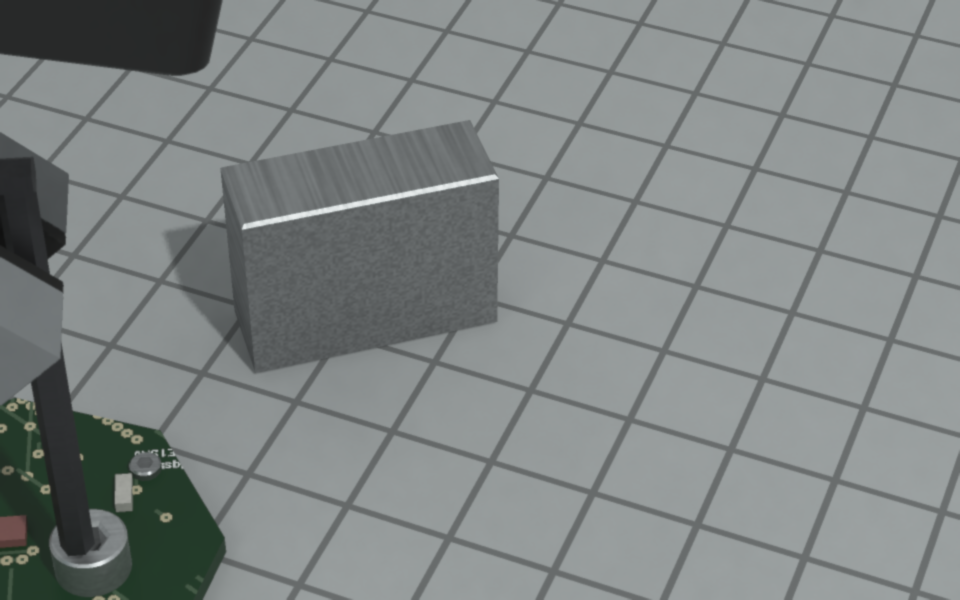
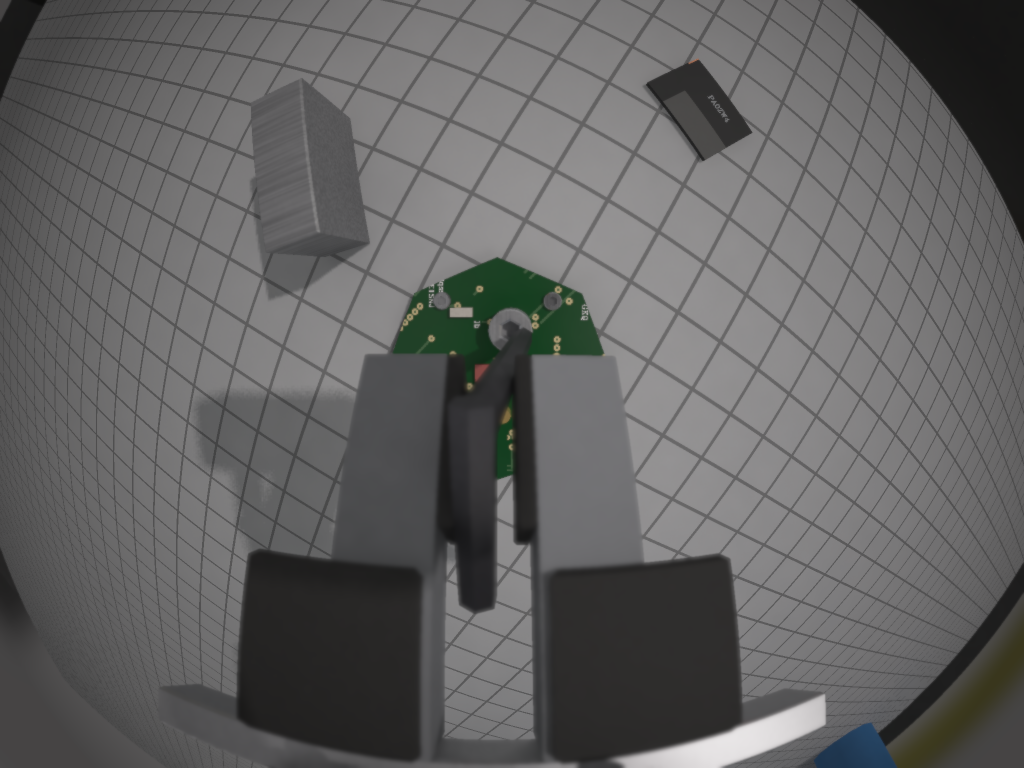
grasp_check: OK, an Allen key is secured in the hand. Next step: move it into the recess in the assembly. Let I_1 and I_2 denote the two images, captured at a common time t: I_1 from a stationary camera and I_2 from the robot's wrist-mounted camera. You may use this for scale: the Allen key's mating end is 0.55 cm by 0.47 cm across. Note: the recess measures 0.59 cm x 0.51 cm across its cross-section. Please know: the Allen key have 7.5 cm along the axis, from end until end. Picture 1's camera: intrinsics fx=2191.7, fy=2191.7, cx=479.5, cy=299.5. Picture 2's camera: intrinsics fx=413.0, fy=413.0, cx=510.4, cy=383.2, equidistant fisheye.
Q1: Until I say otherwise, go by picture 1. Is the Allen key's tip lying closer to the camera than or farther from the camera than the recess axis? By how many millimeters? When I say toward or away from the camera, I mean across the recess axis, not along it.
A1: 3.5 mm closer
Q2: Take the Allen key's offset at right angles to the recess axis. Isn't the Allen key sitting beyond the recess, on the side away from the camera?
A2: No
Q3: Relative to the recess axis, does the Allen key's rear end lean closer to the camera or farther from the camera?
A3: farther
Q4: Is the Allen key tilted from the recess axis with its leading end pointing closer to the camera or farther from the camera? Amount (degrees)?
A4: 4° closer
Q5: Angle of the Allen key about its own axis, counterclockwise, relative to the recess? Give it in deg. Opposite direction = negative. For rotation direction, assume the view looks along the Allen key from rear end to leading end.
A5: -1
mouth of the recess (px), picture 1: (88, 536)
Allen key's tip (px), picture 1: (77, 546)
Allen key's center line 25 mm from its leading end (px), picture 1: (57, 430)
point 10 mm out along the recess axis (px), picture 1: (80, 495)
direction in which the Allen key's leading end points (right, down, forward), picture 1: [0.01, 0.77, 0.63]
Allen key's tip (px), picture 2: (523, 336)
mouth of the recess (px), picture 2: (510, 331)
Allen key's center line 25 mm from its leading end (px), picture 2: (515, 351)
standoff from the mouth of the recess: 2.1 mm
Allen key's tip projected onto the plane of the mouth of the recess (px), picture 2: (523, 335)
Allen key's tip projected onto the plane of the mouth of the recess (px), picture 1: (79, 555)
